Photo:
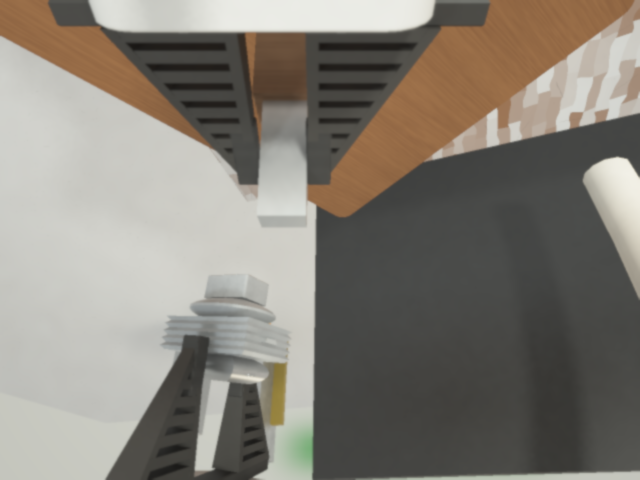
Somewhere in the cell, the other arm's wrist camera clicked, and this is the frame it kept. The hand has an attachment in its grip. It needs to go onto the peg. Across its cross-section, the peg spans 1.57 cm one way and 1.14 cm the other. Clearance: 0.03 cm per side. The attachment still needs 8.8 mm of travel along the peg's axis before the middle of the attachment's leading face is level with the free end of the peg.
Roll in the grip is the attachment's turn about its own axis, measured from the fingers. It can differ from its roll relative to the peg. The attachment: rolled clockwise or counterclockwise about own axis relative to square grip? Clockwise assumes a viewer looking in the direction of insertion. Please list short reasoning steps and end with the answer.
Across its leading end, its midline runs from [219, 280] to [259, 279]
Square in the fingers, that would run from [217, 279] to [261, 280]
So it's rolled about 10° counterclockwise
Final answer: Counterclockwise
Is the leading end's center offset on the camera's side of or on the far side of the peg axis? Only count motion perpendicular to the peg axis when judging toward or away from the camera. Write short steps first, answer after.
Leading end at [239, 280], peg at [282, 221]
Gap along the axis ≈ 8.8 mm
Pushed straight on, it lands at [240, 261]
Its miss has a component of 40.2 px away from the camera
Scale that way ≈ 0.75 px/mm
Offset = 40.2 / 0.75 = 53.6 mm
Final answer: Far side
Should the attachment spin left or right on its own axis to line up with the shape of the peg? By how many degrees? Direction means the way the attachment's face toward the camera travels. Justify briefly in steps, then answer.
Across its leading end, its midline runs from [219, 280] to [259, 279]
Matched to the peg, that would run from [215, 277] to [263, 282]
So it's rolled about 26° left
Final answer: Right, 26°
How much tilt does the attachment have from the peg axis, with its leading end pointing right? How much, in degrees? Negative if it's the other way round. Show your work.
Leading end at [239, 280]
30 mm back along its center line: [226, 348]
If it were straight, that would be at [234, 349]
The difference has a component of 7.7 px left
At about 2.42 px/mm, that's 7.7 / 2.42 = 3.2 mm
Its tail end leans asin(3.2 / 30) = 6° that way, so its leading end points right
Final answer: +6
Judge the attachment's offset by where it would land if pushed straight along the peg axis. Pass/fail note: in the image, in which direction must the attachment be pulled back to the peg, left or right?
Right
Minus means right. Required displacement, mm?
-15.4 mm
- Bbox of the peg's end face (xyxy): [256, 215, 307, 227]
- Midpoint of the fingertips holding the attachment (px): [223, 340]
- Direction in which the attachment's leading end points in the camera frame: [0.10, -0.93, 0.35]
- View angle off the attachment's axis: 77°
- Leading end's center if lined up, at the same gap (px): [282, 246]
